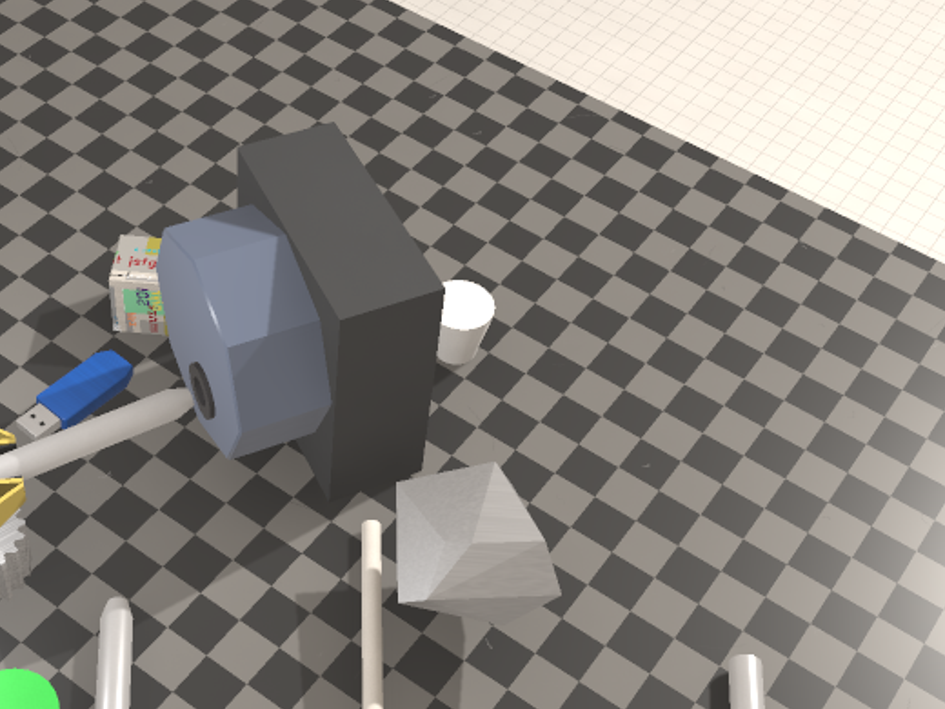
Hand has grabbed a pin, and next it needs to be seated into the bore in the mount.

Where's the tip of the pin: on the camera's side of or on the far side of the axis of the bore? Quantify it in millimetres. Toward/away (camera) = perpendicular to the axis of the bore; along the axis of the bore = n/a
Unclear from this view: somewhere between 2 mm to the camera's side and 12 mm to the far side. A closer look or another angle would help.
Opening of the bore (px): (199, 391)
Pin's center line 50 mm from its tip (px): (59, 448)
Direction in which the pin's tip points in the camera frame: [0.88, -0.35, 0.31]
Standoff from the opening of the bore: 4 mm
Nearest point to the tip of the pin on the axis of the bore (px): (189, 394)
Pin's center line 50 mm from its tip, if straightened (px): (55, 438)
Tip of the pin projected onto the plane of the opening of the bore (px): (200, 393)
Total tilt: 5°
